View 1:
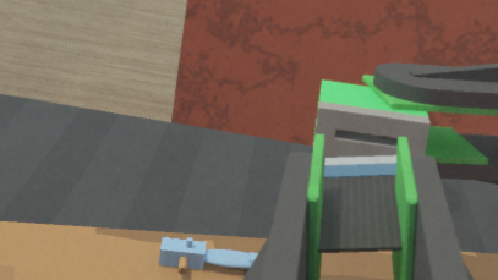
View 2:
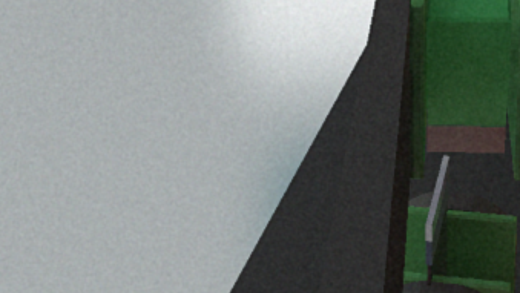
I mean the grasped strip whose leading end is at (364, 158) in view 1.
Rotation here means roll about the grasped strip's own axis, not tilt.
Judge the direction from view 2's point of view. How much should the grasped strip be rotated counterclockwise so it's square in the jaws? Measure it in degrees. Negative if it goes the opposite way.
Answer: 4
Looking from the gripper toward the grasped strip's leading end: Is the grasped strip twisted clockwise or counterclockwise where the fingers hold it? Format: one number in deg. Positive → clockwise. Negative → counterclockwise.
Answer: -4
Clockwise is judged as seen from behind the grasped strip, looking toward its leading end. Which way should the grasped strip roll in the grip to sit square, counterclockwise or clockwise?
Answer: Clockwise
